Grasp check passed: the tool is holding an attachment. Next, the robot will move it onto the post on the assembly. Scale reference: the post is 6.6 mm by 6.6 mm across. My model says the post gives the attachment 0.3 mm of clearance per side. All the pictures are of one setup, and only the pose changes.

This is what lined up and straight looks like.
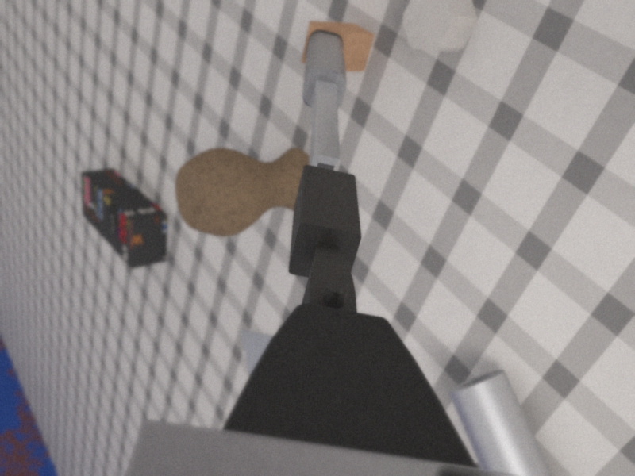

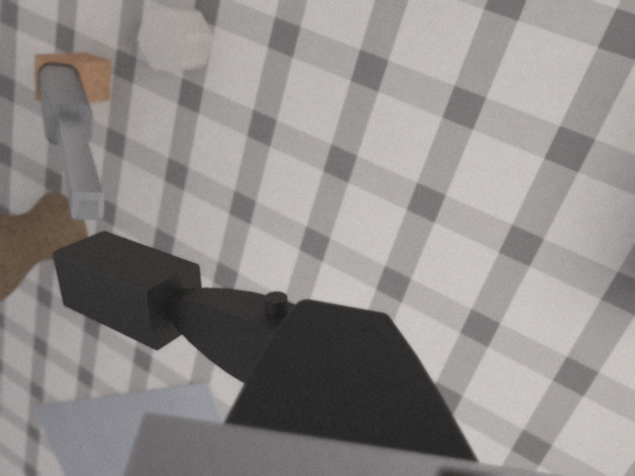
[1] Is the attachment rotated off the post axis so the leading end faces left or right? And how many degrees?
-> Left, 32 deg
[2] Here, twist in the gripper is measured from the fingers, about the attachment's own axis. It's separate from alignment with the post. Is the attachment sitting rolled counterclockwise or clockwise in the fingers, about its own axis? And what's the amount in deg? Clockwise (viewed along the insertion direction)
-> Counterclockwise, 1 deg
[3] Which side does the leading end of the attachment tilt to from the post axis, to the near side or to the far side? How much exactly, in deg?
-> Far side, 4 deg
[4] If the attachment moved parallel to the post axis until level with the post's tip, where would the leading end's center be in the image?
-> (75,216)
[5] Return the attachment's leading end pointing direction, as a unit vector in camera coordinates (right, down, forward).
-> [-0.83, -0.24, 0.50]
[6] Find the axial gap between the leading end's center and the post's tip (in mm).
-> 22 mm

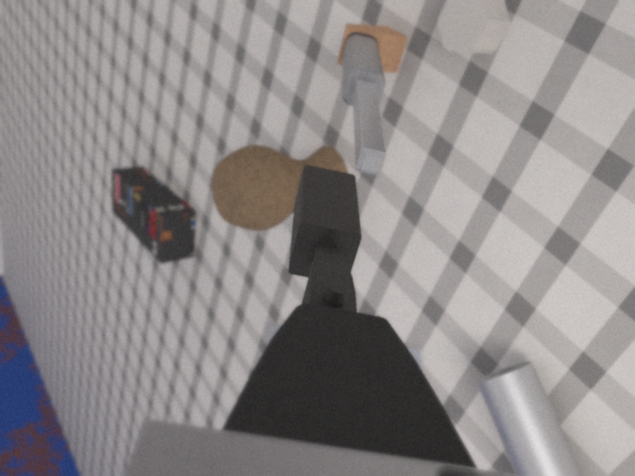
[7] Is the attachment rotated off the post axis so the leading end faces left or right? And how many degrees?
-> Left, 1 deg
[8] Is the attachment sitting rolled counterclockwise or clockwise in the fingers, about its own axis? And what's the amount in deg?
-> 0 deg
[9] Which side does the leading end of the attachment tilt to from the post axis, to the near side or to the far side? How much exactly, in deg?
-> 0 deg
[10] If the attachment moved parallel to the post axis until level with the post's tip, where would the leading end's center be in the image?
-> (326,155)
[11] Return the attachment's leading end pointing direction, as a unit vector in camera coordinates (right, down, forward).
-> [0.00, -0.53, 0.85]
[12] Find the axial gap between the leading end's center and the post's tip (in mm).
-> 20 mm

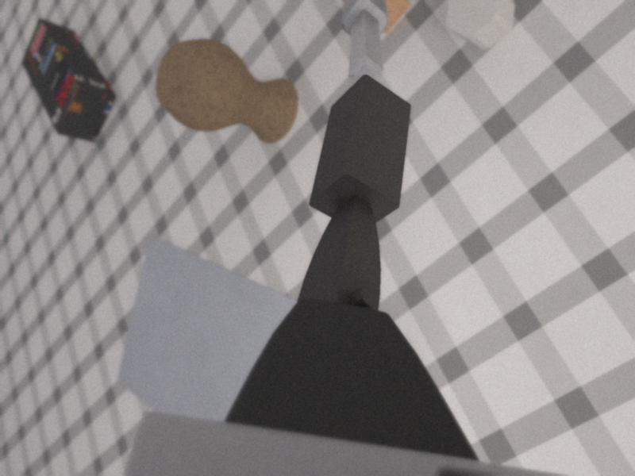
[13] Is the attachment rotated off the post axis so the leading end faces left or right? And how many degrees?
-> Right, 8 deg
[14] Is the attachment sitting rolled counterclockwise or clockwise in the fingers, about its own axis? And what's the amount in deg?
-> Clockwise, 24 deg
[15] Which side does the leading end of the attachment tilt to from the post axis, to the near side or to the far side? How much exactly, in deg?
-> Near side, 23 deg
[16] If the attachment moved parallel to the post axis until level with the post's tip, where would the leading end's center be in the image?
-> (368,59)
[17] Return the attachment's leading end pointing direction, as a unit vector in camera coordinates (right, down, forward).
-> [0.16, -0.81, 0.56]
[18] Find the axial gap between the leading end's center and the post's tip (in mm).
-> 33 mm

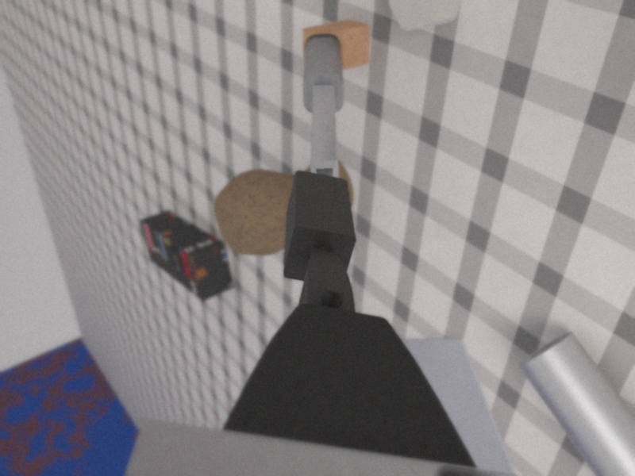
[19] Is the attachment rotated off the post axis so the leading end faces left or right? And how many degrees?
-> Left, 2 deg
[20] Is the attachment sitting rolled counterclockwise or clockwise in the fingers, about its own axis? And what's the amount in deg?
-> 0 deg
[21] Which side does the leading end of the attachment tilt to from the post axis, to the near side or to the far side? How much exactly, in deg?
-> Far side, 1 deg
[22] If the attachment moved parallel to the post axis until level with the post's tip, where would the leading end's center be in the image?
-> (316,175)
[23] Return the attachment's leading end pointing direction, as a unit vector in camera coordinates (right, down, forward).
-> [-0.03, -0.51, 0.86]
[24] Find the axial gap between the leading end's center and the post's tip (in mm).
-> 11 mm

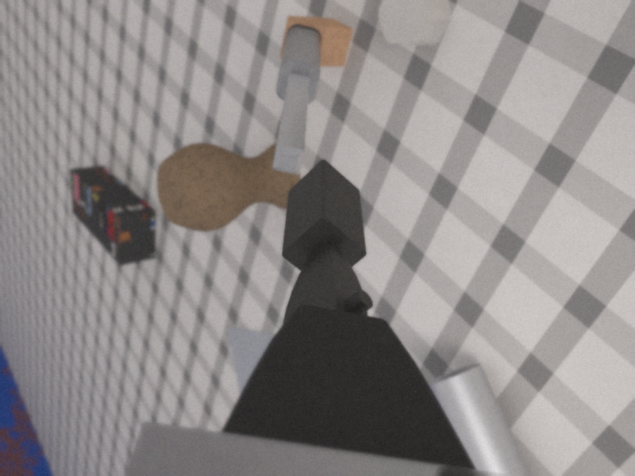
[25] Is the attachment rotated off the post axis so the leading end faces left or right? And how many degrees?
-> 0 deg
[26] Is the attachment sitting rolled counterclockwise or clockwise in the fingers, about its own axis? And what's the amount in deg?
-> Clockwise, 31 deg
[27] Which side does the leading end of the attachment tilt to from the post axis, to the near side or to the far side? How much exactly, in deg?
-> 0 deg
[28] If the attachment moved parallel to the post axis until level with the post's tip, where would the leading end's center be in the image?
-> (324,167)
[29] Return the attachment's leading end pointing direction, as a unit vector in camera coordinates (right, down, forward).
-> [0.00, -0.54, 0.84]
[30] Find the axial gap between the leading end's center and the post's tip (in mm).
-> 12 mm

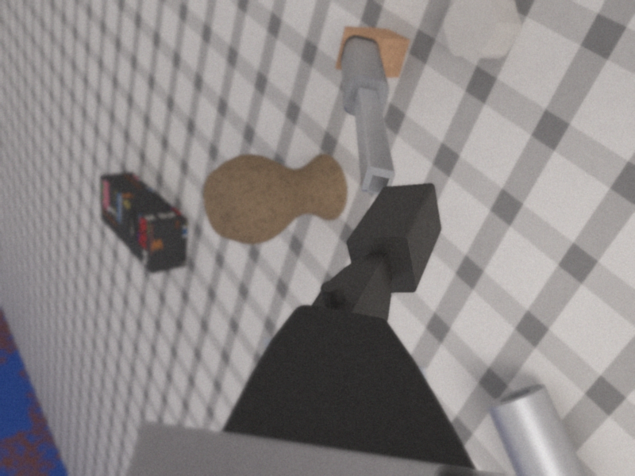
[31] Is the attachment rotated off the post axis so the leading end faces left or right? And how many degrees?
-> Right, 19 deg
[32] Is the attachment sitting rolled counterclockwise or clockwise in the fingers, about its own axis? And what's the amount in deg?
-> Counterclockwise, 27 deg
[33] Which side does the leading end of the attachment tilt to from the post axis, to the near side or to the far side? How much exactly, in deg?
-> Far side, 7 deg
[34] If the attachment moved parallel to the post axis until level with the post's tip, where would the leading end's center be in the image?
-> (408,191)
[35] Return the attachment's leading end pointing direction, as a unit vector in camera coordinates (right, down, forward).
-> [0.35, -0.46, 0.81]
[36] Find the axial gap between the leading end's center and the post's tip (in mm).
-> 8 mm

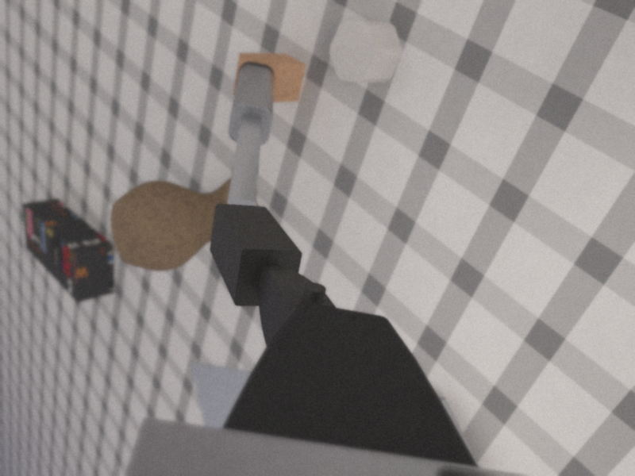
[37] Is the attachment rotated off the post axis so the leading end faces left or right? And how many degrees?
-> Left, 15 deg
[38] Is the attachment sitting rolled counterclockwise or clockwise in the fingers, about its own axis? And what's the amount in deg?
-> Clockwise, 2 deg
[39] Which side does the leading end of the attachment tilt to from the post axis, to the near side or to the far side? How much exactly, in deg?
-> Far side, 9 deg
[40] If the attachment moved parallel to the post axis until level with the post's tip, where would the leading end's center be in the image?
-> (239,214)
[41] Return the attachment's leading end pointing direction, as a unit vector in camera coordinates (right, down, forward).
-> [-0.35, -0.38, 0.85]
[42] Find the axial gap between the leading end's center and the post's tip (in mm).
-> 7 mm
